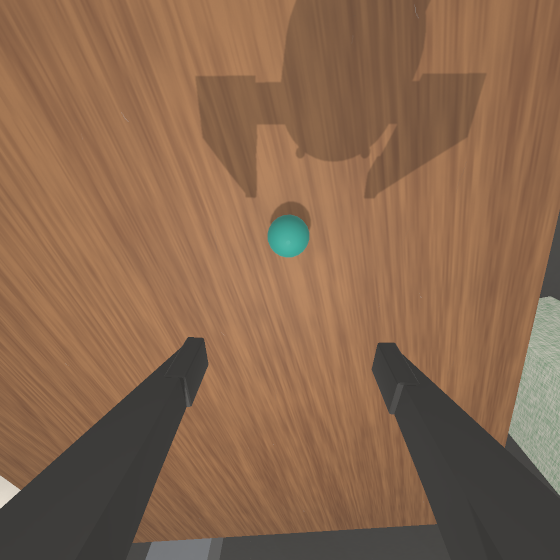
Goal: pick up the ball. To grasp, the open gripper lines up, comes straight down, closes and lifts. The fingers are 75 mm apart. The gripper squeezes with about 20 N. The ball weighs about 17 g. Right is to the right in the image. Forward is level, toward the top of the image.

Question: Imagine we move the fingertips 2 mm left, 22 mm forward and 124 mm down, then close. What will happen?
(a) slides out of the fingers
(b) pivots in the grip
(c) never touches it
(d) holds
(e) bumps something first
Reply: d

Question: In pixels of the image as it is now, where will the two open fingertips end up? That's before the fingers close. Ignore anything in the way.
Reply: [245, 233] and [331, 234]

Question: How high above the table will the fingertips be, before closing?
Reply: 22 mm
